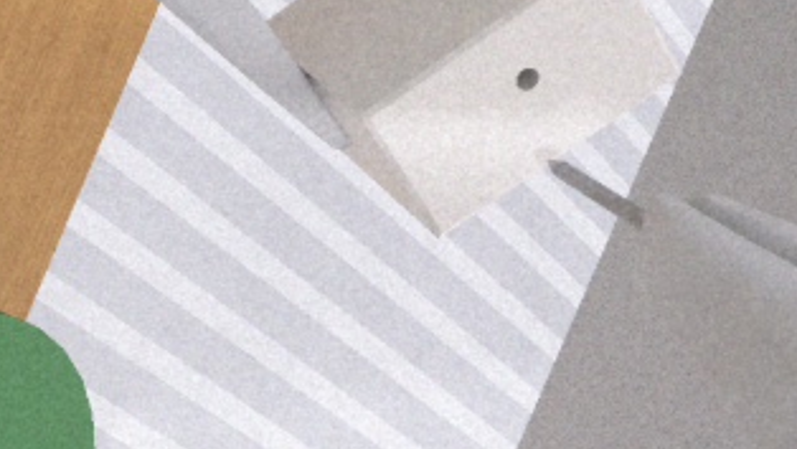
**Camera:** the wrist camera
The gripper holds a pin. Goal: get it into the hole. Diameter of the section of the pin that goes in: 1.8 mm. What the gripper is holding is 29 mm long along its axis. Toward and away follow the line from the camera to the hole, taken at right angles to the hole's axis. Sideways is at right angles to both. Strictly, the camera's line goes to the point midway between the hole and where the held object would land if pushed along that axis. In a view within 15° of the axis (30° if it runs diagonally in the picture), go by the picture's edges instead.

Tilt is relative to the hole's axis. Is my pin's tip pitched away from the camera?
Yes.
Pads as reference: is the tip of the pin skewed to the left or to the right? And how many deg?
3° left
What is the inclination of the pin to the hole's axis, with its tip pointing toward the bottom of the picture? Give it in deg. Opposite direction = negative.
1
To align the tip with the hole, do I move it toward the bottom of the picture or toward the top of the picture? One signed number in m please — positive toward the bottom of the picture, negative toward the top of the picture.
-0.006
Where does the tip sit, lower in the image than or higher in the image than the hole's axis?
Lower
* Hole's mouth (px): (527, 79)
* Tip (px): (548, 161)
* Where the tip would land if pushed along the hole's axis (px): (509, 134)
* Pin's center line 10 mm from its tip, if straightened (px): (598, 195)
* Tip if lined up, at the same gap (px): (567, 103)
